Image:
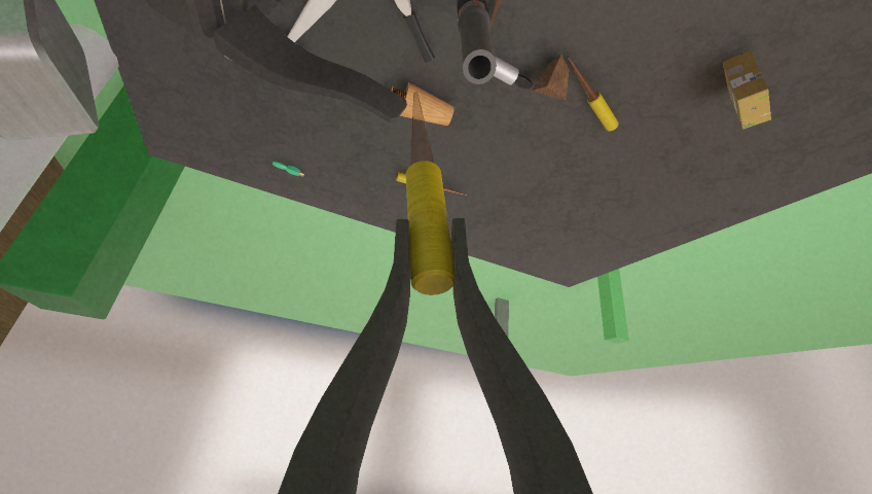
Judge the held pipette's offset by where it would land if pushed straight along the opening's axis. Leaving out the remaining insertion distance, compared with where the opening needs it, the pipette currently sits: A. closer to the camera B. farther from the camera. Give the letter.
B
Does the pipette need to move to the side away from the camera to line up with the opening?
No
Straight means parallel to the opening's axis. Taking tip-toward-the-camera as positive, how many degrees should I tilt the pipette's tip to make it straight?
-5 degrees
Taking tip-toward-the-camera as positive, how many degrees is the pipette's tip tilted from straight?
5 degrees
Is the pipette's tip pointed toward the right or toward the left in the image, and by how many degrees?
Toward the left, 6°
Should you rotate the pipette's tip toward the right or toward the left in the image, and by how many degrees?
Toward the right, 6°
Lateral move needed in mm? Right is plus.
29.6 mm
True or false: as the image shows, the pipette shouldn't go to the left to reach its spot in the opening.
True
